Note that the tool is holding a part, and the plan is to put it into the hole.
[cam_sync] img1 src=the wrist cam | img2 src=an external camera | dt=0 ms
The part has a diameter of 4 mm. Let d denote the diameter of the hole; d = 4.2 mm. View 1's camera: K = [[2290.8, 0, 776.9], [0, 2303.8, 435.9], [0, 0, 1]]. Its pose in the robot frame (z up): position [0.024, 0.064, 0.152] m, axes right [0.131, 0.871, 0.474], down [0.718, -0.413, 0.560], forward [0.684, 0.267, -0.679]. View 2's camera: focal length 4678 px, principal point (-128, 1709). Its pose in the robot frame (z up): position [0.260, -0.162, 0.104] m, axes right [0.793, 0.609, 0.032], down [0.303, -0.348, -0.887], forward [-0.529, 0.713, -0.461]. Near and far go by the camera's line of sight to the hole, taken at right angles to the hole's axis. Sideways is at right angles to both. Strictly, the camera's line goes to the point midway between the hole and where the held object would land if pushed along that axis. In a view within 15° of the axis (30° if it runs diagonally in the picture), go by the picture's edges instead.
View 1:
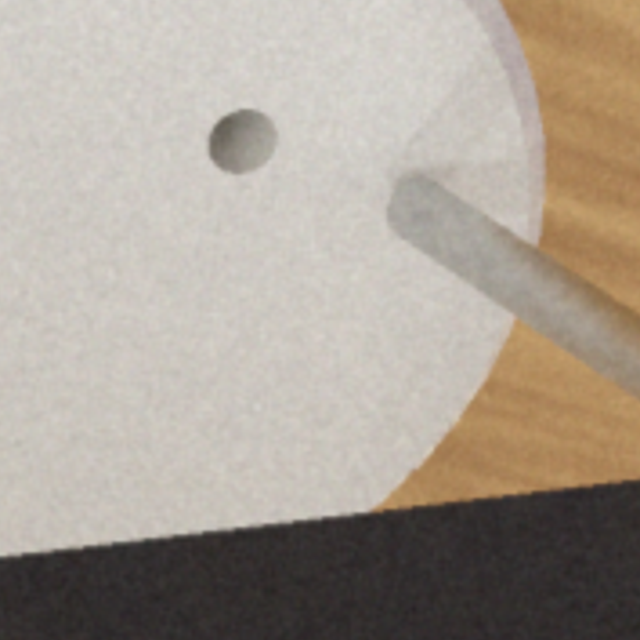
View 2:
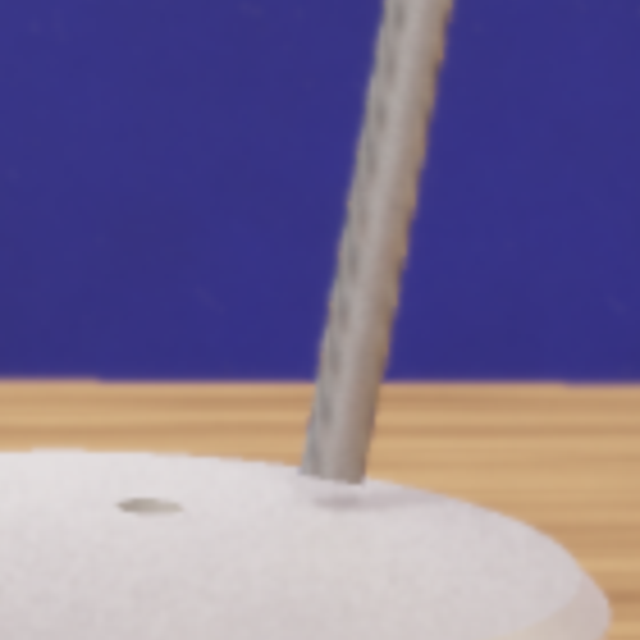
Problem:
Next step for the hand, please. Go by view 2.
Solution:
Swing the part's rear end 6° to the left and 12° toward the viewer, pivoting on its tip. Shift the part 11.0 mm to the left and 2.7 mm toward the viewer. Then push it straight in.
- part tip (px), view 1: (414, 207)
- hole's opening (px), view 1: (242, 141)
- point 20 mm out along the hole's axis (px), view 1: (364, 325)
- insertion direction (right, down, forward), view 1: [-0.47, -0.56, 0.68]
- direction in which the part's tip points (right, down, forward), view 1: [-0.66, -0.44, 0.61]
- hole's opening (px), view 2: (150, 506)
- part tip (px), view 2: (331, 480)
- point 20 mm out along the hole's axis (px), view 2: (169, 169)
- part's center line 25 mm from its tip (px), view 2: (408, 57)
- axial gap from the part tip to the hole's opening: 1.6 mm
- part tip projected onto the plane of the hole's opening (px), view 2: (329, 506)
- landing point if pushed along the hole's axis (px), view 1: (404, 194)
